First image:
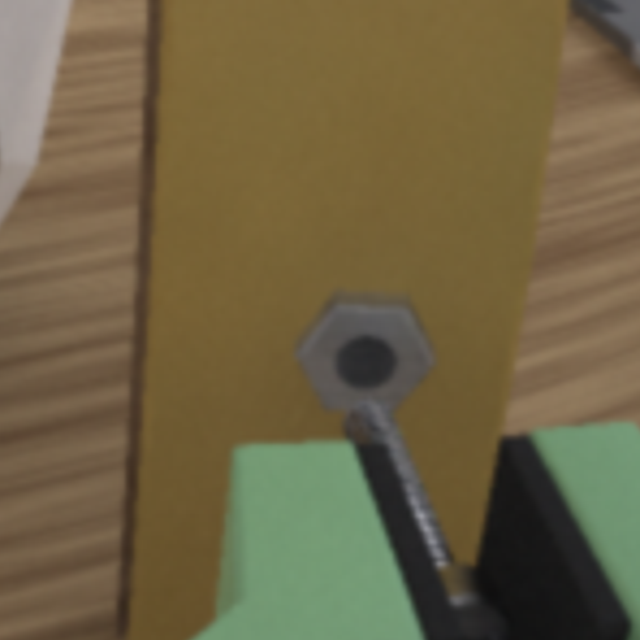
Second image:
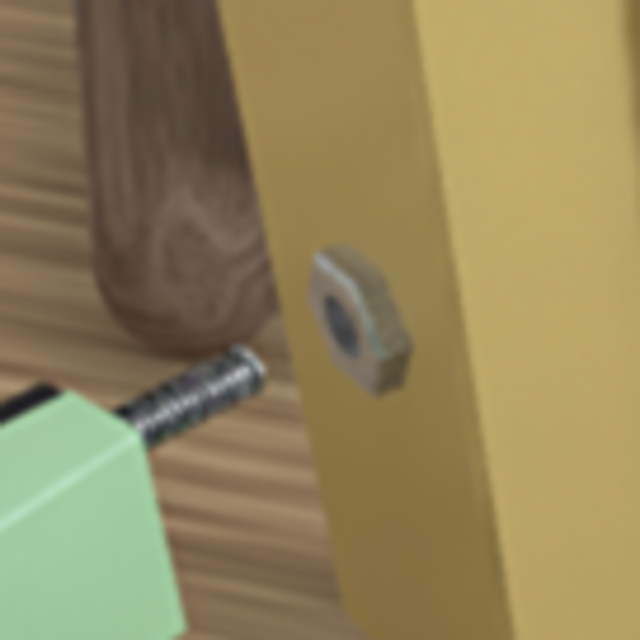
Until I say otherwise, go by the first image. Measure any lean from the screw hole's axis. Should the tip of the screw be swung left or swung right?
It should be swung right.
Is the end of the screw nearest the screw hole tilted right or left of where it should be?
left
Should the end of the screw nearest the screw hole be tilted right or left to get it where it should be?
right
